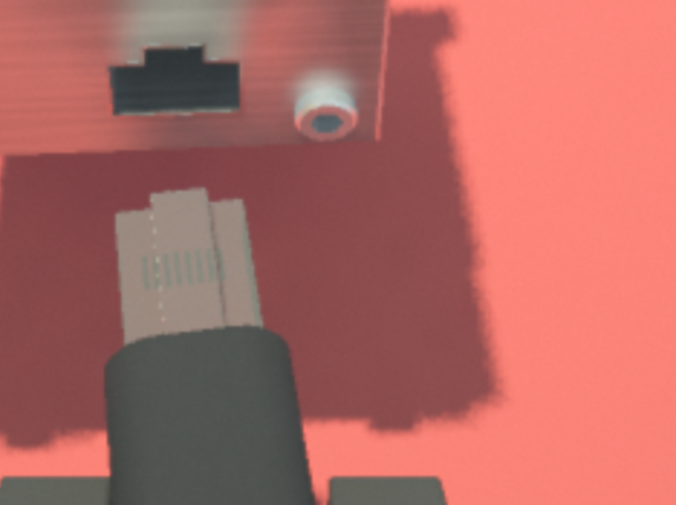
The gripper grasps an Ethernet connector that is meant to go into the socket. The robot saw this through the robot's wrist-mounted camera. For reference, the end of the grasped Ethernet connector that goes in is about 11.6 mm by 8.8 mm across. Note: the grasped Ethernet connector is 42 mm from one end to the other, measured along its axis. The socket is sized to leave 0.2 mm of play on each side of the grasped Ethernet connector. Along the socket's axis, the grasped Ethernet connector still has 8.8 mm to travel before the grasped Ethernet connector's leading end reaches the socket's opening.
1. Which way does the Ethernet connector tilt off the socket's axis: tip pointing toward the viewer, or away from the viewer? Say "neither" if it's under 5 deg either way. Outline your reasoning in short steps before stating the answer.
If it were straight, the Ethernet connector would be seen about 54° from end-on
It's seen about 54° from end-on
Its tail end leans 54 - 54 = 0°
=> neither

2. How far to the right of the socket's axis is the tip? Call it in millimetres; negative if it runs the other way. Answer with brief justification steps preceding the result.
Tip at (180, 226), socket at (175, 88)
Gap along the axis ≈ 8.8 mm
Pushed straight in, it lands at (179, 149)
Its miss has a component of 3.3 px to the right
Scale that way ≈ 10.57 px/mm
Offset = 3.3 / 10.57 = 0.3 mm
=> 0.3

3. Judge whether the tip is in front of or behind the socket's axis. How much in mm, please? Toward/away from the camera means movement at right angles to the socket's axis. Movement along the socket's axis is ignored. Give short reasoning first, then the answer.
Tip at (180, 226), socket at (175, 88)
Gap along the axis ≈ 8.8 mm
Pushed straight in, it lands at (179, 149)
Its miss has a component of 61.1 px away from the viewer
Scale that way ≈ 6.89 px/mm
Offset = 61.1 / 6.89 = 8.9 mm
=> Behind, 8.9 mm

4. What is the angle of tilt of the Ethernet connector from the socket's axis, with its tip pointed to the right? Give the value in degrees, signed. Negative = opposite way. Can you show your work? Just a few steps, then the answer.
Tip at (180, 226)
20 mm back along its center line: (203, 432)
If it were straight, that would be at (181, 434)
The difference has a component of 22.0 px to the right
At about 12.34 px/mm, that's 22.0 / 12.34 = 1.8 mm
Its tail end leans asin(1.8 / 20) = 5° that way, so its tip points to the left
=> -5

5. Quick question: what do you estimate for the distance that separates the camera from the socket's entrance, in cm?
13.7 cm
